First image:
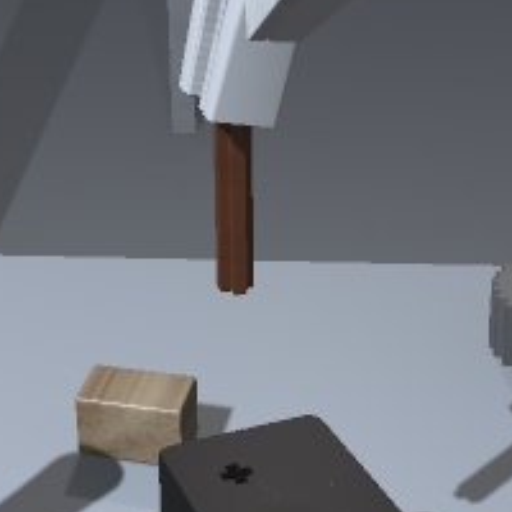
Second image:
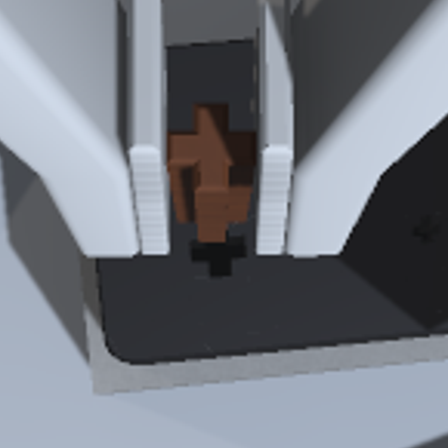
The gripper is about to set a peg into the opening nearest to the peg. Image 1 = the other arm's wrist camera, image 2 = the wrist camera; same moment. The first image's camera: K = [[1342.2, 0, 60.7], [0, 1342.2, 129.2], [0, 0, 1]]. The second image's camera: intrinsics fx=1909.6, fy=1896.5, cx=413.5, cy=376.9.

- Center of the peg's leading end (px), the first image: x=235, y=288
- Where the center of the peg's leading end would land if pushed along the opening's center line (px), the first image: x=238, y=471
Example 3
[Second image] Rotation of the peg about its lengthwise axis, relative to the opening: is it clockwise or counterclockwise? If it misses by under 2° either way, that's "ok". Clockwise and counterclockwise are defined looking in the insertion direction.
Clockwise
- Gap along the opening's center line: 46 mm
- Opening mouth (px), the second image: x=218, y=249
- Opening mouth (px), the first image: x=236, y=473
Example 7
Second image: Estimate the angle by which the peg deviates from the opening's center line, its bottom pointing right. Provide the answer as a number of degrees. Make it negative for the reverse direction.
0
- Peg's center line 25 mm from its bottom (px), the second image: x=211, y=183
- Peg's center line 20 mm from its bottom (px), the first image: x=233, y=201
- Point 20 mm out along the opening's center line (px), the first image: x=235, y=396
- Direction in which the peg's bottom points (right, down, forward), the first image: [0.06, 0.93, 0.36]
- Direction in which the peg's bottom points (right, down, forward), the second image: [-0.10, 0.01, 0.99]
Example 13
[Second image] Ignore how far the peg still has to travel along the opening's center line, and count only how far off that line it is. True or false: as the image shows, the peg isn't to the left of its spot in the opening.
False
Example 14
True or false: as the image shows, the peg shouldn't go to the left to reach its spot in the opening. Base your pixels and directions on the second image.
True
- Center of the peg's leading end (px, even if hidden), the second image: x=211, y=209
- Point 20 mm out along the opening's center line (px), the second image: x=218, y=236
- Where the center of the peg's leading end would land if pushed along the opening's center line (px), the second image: x=212, y=244
